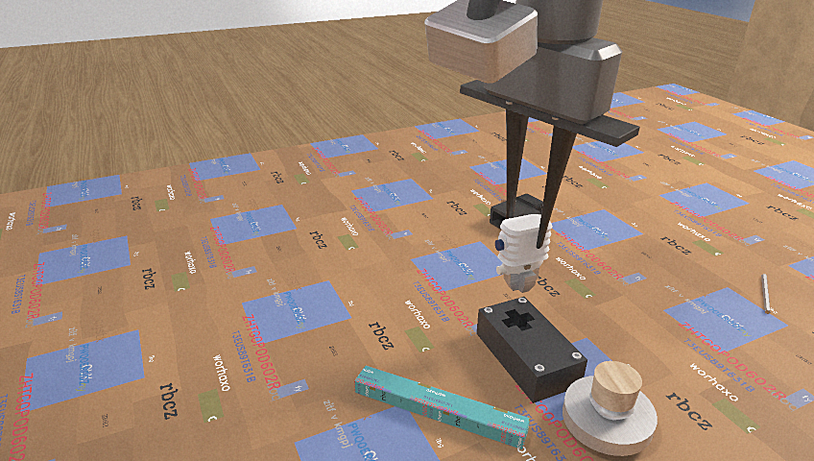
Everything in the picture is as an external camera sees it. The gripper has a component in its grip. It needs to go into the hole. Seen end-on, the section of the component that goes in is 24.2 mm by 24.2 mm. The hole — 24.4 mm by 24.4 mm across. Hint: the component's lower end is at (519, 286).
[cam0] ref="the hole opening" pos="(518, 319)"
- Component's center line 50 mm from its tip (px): (526, 227)
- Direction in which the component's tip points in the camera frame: [0.00, 0.88, 0.47]
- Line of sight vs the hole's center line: 52°
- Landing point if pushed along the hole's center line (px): (515, 316)
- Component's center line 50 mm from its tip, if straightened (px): (527, 229)
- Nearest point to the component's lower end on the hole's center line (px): (522, 289)

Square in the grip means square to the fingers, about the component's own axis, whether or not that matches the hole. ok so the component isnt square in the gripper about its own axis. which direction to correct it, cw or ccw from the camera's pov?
ccw

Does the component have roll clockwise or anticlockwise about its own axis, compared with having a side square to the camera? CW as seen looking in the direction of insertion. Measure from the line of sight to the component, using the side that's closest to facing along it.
Anticlockwise

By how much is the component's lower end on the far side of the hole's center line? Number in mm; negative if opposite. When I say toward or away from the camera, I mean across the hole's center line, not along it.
3.2

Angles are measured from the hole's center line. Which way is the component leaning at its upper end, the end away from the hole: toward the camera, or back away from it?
Back away from it

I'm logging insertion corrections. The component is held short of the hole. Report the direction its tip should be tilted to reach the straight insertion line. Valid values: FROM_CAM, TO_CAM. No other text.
FROM_CAM
